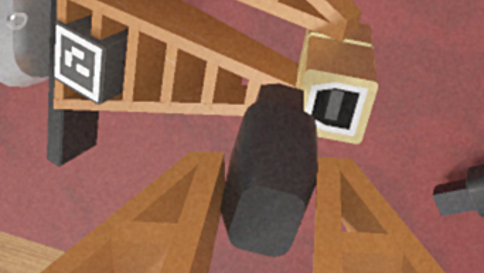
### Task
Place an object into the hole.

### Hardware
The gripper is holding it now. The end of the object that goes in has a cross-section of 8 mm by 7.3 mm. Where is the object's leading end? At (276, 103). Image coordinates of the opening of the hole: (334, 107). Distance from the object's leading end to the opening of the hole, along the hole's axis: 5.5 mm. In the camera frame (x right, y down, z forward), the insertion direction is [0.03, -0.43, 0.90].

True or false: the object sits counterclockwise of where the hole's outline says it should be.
False.
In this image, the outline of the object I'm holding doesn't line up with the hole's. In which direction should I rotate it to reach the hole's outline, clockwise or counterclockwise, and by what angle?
Counterclockwise, 6°.
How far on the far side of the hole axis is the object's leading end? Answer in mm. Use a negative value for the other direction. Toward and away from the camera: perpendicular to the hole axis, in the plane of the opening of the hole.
-3.8
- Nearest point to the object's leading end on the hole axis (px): (334, 125)
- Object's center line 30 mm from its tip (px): (266, 219)
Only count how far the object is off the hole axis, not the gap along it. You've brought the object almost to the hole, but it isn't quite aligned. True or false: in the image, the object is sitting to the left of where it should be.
True
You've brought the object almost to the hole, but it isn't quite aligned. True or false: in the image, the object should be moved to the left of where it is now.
False
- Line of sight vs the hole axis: 34°
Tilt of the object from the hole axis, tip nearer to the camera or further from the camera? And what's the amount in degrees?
Further, 5°
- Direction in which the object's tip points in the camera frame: [-0.01, -0.35, 0.94]
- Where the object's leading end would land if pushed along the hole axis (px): (279, 86)
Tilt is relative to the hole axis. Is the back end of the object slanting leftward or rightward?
It slants rightward.
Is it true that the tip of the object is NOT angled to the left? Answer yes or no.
no
